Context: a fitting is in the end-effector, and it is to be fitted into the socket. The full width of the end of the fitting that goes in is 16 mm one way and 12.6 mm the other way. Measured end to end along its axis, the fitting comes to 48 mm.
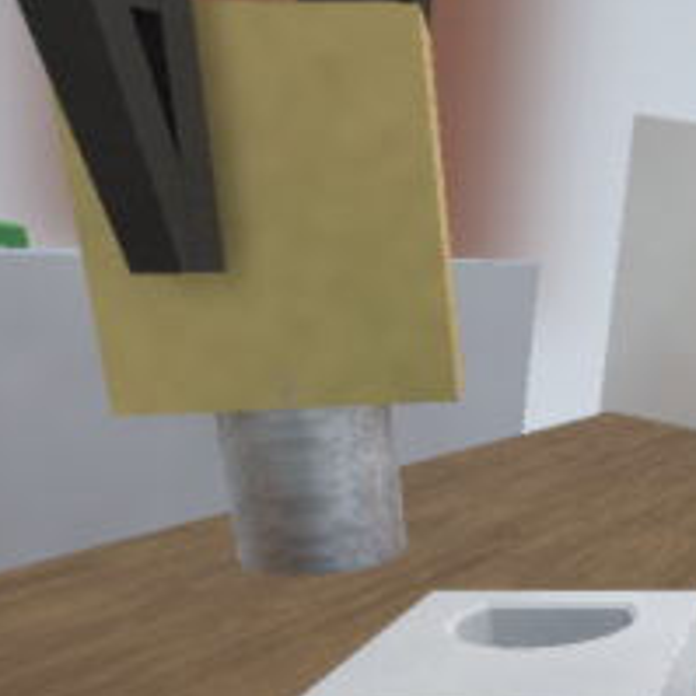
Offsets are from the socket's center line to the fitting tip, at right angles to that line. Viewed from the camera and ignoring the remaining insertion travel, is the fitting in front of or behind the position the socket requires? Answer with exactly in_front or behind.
behind
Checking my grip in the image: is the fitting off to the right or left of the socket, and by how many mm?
Left, 20 mm
